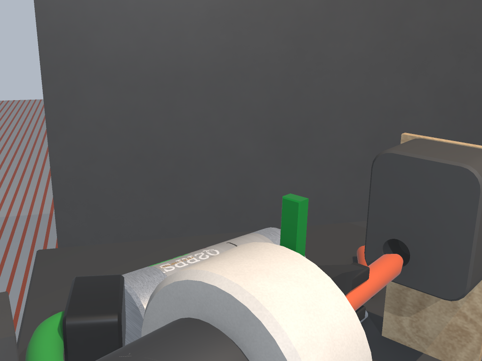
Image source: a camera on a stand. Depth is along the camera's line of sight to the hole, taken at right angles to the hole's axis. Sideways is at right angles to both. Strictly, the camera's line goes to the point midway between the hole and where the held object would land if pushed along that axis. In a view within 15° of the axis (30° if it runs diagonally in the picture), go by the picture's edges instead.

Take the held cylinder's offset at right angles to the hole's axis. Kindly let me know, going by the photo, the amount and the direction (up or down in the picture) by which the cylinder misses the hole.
Down, 3 mm

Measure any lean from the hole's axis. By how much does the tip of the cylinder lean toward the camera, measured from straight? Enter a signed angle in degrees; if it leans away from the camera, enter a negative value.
2°

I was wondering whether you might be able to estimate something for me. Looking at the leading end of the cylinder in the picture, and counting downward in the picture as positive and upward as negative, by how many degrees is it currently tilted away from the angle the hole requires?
-2°

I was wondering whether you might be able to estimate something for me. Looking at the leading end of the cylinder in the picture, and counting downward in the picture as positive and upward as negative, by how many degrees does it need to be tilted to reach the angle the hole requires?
+2°

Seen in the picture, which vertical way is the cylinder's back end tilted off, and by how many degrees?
Down, 2°
